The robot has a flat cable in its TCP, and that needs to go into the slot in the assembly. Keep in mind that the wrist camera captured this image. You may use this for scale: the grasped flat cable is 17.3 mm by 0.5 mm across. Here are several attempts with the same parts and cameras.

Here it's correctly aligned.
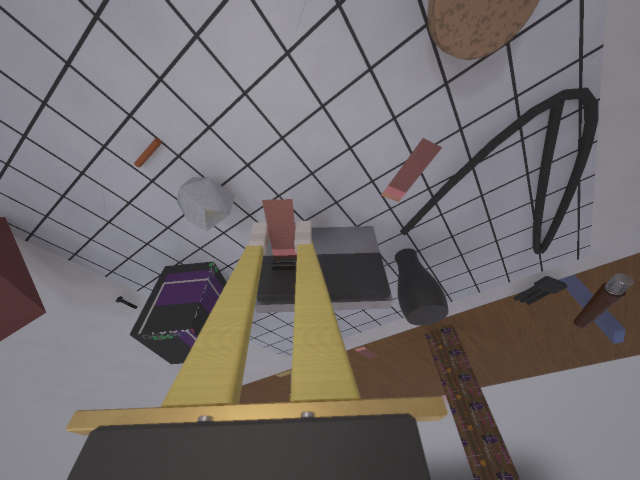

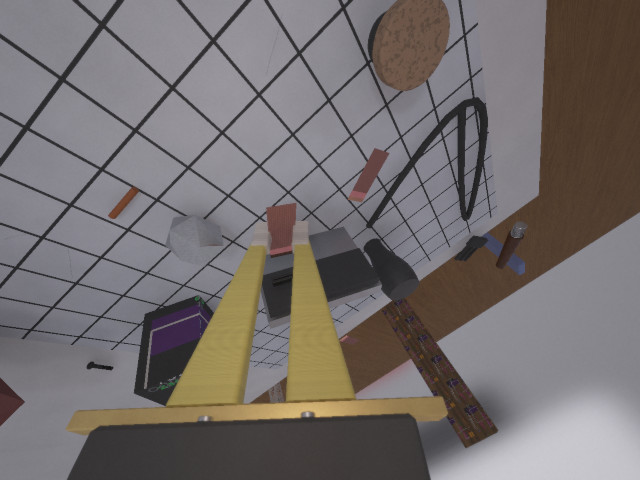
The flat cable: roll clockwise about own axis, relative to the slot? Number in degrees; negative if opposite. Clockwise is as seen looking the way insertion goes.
1.0
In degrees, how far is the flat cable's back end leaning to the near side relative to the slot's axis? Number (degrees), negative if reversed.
9.7
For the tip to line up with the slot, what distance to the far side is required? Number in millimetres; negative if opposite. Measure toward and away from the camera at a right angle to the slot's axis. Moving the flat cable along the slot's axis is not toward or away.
0.2
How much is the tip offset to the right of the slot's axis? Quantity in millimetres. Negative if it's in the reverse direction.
0.1

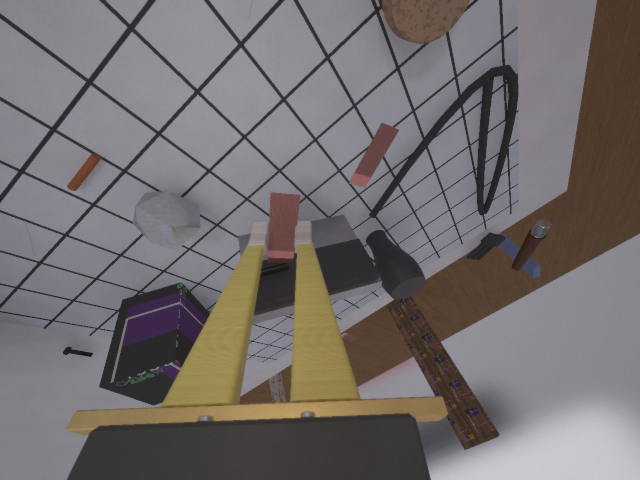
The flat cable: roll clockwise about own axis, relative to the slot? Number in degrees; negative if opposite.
11.5
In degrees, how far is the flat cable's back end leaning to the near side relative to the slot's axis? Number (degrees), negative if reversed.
-10.5
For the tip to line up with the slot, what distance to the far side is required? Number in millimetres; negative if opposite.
-0.1
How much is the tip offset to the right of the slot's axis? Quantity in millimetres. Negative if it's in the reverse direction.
6.2

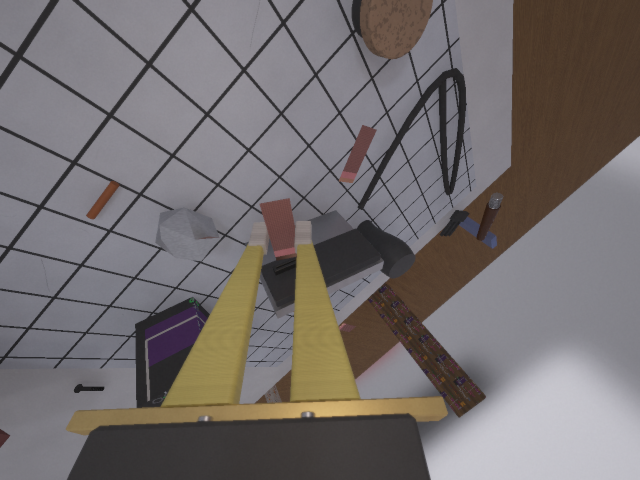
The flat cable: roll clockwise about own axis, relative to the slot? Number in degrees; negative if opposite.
16.0
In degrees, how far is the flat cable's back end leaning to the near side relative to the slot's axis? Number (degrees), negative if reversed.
0.9
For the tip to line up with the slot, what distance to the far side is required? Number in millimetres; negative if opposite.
5.9
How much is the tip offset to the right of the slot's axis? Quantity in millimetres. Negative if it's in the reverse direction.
1.5

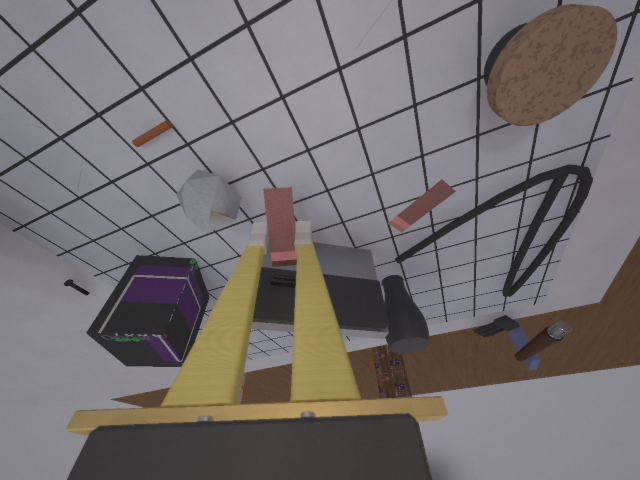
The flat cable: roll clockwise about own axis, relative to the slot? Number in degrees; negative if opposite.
-0.6
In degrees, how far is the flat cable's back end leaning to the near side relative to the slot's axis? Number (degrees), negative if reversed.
-27.4
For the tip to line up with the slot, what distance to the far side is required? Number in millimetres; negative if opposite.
-3.3
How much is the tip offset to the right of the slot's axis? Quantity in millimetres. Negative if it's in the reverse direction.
-3.4

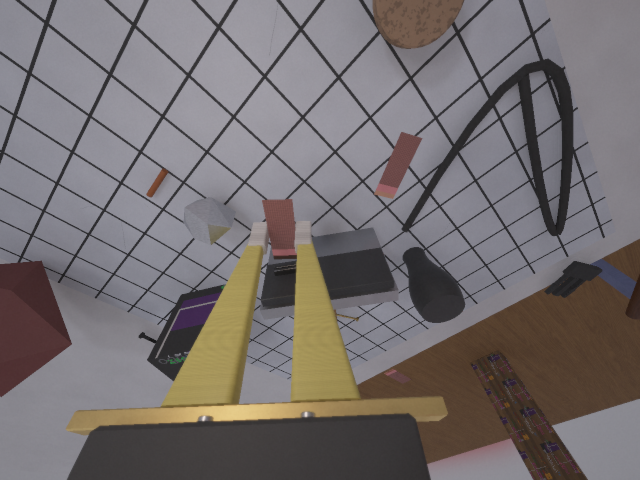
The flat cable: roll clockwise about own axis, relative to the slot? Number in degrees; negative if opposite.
1.8
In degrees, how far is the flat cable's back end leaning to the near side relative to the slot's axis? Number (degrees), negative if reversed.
10.6
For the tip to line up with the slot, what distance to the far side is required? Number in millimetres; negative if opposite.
2.1

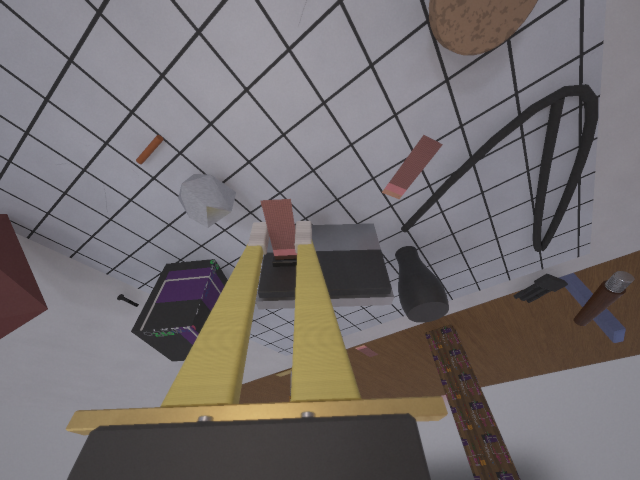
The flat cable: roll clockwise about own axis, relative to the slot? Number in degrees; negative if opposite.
0.0
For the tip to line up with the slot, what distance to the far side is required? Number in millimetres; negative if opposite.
2.1
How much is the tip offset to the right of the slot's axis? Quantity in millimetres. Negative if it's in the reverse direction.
-0.3

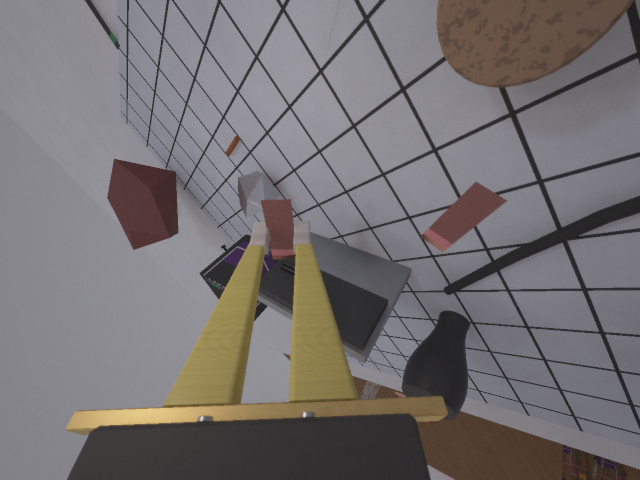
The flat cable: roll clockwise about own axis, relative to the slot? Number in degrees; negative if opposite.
-35.4
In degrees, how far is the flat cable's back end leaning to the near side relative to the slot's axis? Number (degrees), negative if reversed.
3.8
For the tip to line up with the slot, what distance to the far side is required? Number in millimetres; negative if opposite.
2.0
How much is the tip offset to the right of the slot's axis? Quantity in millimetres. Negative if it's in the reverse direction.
-3.2
